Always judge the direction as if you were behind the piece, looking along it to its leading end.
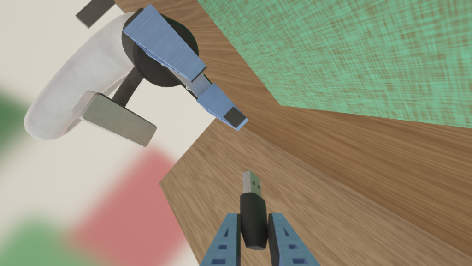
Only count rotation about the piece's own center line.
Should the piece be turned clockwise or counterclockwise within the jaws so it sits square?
clockwise
